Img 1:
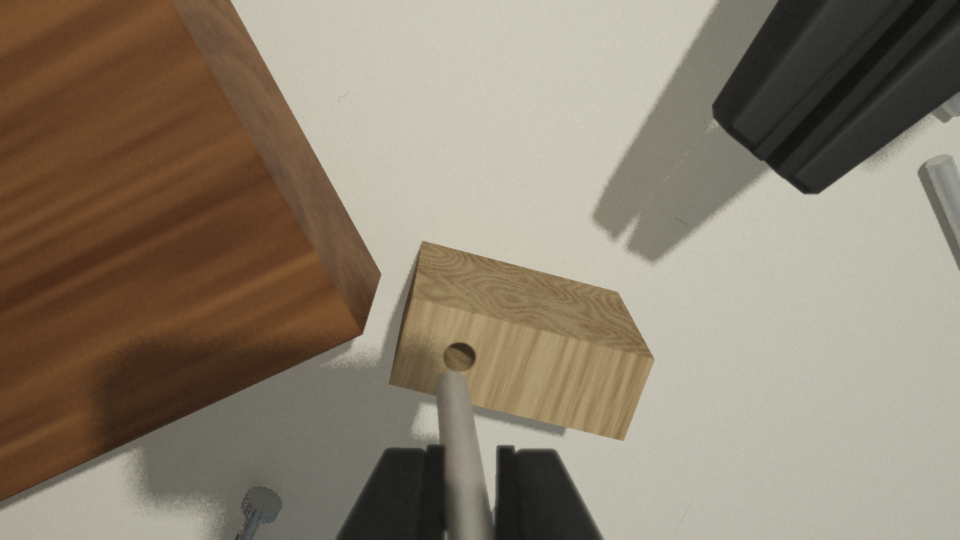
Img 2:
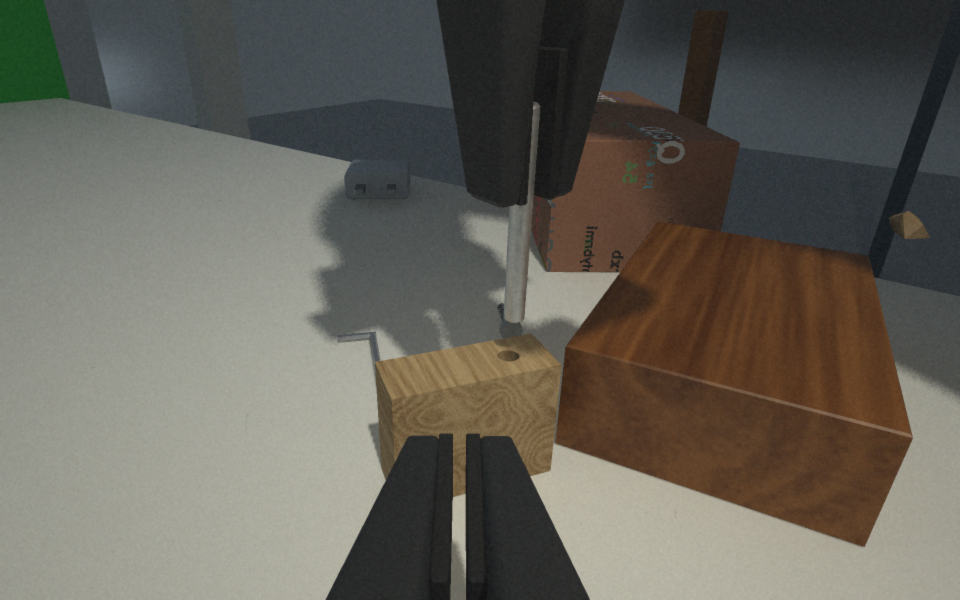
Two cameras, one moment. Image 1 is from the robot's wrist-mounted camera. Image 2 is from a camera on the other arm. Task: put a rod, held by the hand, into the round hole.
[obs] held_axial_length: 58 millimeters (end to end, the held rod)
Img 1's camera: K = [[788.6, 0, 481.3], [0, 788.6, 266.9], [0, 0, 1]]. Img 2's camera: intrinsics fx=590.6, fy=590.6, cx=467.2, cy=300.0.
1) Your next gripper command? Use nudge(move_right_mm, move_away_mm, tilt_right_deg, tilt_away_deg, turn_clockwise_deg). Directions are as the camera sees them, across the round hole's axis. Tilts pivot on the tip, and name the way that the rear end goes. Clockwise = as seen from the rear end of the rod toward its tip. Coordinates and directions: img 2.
nudge(-1.0, -0.9, 0, 6, 0)
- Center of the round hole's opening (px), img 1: [459, 358]
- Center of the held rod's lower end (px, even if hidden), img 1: [451, 385]
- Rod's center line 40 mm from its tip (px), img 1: [466, 502]
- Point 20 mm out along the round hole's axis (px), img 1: [458, 408]
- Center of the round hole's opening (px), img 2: [508, 354]
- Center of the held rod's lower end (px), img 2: [513, 318]
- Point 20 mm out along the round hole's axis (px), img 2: [511, 291]
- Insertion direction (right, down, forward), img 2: [-0.02, 0.90, 0.44]
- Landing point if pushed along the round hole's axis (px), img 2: [511, 353]
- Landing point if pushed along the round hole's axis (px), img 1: [452, 358]
